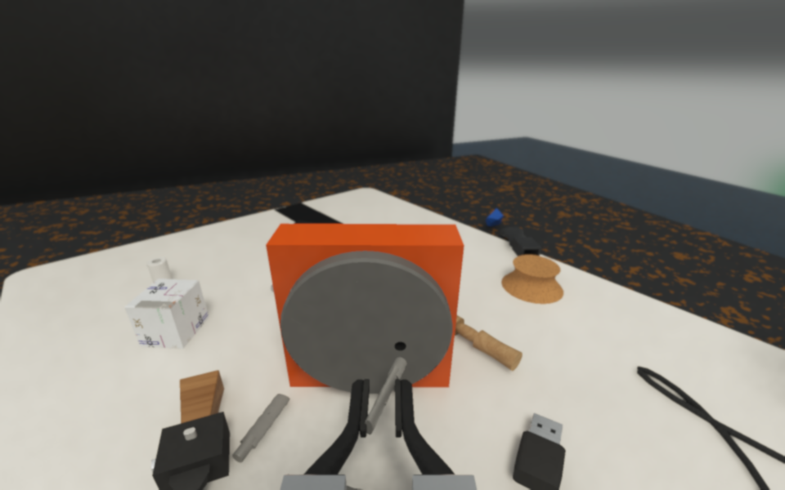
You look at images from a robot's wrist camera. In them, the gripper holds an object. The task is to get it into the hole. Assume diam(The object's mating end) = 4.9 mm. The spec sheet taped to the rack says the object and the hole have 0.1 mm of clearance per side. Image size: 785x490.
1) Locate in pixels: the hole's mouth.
(400, 346)
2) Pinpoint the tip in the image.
(401, 361)
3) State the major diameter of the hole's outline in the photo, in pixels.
12
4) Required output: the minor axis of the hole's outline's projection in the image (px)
9
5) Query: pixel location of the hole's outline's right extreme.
(406, 346)
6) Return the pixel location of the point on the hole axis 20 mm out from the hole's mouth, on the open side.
(401, 382)
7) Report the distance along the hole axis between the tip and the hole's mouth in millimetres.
11.4 mm
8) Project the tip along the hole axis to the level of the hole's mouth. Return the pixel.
(400, 342)
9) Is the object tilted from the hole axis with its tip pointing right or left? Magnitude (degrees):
22 degrees right
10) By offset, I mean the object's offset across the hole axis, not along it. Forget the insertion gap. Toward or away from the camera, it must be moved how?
Away from the camera
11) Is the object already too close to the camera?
Yes
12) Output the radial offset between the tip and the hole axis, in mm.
2.3
